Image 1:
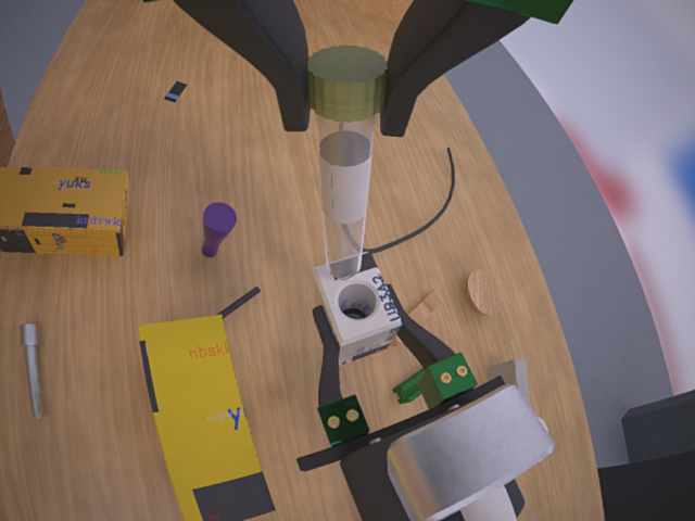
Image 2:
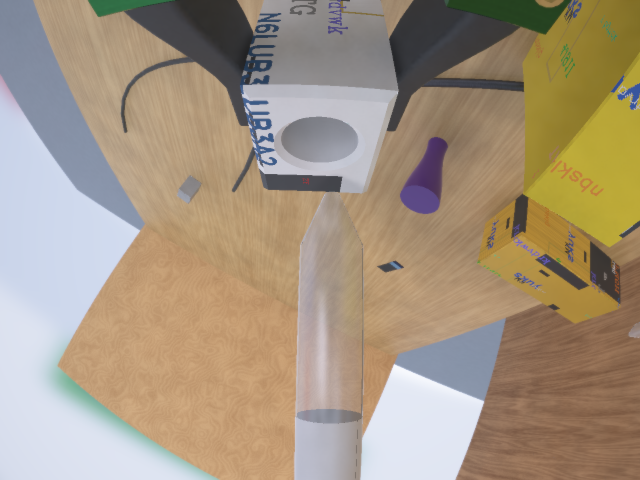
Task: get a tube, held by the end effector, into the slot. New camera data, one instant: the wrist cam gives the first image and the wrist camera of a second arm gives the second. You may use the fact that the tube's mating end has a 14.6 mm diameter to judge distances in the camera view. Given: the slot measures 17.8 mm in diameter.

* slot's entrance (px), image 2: [319, 146]
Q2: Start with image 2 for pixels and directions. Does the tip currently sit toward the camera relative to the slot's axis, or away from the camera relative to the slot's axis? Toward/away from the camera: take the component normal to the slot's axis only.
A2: away
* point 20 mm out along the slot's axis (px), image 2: [316, 227]
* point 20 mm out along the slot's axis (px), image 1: [360, 282]
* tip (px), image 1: [343, 277]
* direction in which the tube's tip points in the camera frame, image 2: [0.02, -0.95, 0.30]
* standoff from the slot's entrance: 7.0 mm
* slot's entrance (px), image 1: [357, 300]
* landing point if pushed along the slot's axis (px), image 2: [332, 170]
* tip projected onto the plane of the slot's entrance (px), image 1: [342, 283]
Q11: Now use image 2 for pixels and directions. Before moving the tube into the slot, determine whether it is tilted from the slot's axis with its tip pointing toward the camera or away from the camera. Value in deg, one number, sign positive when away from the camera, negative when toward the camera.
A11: -3
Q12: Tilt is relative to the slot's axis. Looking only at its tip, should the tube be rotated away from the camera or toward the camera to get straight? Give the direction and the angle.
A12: Away from the camera, 3°
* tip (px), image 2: [332, 194]
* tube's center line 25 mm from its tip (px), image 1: [343, 248]
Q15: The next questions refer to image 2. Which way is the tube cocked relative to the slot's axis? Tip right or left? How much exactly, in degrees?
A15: 0 deg
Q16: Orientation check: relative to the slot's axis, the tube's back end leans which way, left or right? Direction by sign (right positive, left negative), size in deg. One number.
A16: 0
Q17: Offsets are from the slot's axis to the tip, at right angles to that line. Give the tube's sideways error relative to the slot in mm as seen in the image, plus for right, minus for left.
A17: +3.2 mm
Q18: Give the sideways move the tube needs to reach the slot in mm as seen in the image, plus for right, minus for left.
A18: -3.2 mm
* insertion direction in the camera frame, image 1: [-0.04, 0.45, 0.89]
